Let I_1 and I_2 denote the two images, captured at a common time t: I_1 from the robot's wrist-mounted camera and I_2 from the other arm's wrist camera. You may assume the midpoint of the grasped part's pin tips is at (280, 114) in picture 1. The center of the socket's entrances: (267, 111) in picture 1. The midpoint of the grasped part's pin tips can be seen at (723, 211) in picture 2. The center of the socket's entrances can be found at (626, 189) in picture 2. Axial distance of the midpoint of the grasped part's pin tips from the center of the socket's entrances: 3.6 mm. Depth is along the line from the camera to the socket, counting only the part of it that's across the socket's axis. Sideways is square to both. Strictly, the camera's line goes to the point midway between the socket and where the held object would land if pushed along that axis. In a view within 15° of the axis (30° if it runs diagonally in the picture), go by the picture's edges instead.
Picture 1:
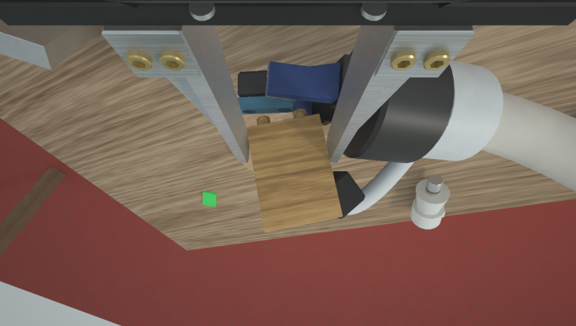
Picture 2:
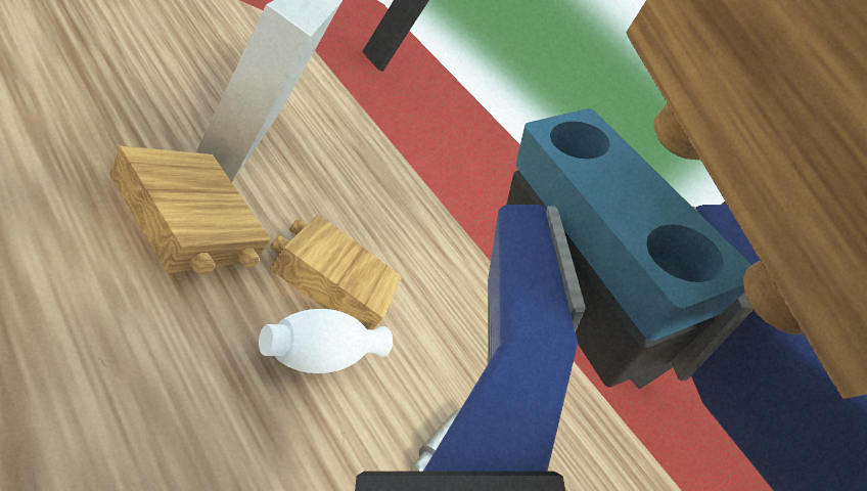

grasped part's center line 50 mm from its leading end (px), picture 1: (297, 197)
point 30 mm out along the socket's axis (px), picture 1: (267, 159)
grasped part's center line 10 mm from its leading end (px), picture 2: (802, 152)
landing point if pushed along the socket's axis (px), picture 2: (706, 232)
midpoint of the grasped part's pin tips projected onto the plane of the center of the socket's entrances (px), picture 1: (280, 108)

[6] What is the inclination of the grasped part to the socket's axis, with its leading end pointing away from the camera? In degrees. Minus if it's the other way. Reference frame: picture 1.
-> 8

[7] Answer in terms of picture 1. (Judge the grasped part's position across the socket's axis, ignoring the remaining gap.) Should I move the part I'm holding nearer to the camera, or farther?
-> I should move it farther.

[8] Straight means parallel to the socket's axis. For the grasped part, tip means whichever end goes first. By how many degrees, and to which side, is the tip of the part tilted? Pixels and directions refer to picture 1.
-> 10° to the left

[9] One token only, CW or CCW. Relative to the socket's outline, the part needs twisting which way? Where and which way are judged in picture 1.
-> CCW

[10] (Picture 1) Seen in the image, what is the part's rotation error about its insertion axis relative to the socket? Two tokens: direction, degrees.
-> clockwise 9

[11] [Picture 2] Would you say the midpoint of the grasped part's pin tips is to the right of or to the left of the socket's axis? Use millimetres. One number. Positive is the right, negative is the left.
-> 11

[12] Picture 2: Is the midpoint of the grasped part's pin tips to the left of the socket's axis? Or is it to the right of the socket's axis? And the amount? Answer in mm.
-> right, 11 mm
